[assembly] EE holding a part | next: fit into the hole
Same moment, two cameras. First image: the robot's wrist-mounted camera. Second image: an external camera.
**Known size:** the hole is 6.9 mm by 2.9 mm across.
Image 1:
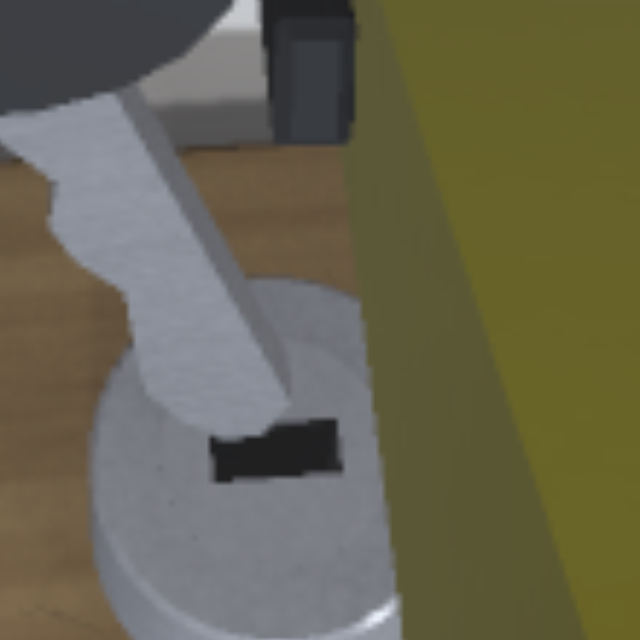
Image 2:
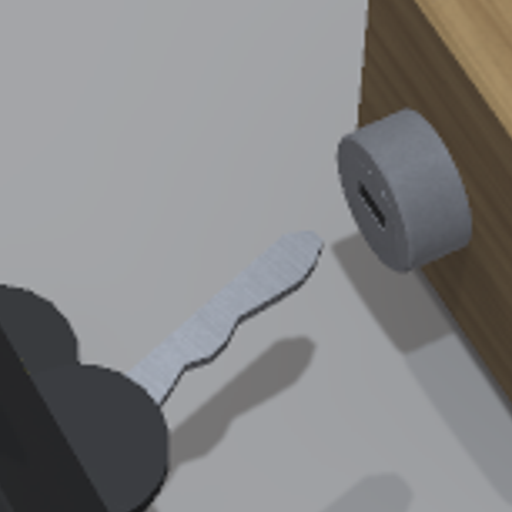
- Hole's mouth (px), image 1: (275, 450)
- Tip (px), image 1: (242, 414)
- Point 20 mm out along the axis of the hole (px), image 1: (296, 284)
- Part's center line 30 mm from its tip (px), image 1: (52, 103)
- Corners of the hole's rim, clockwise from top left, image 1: (208, 428), (336, 418), (343, 473), (213, 483)
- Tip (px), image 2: (317, 238)
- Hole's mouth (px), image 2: (372, 205)
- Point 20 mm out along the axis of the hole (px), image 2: (239, 263)
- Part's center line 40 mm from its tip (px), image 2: (99, 432)
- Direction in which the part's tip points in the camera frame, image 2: [0.70, -0.60, 0.39]
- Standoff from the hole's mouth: 9.7 mm
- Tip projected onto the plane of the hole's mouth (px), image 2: (381, 210)
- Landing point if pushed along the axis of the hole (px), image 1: (235, 488)

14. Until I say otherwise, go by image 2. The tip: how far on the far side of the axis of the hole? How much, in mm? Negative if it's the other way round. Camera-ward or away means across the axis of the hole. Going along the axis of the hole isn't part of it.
-2.7

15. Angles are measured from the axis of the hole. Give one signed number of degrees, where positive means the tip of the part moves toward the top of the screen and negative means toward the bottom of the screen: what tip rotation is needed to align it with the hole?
-16.4

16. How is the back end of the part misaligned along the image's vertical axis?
Tilted down

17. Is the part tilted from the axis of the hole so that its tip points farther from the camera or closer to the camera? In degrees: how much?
Farther, 5.4°

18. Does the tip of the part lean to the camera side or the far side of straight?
It leans to the far side, by 5.4°.

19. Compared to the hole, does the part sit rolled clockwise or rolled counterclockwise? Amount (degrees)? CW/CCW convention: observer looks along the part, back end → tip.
Clockwise, 3.6°
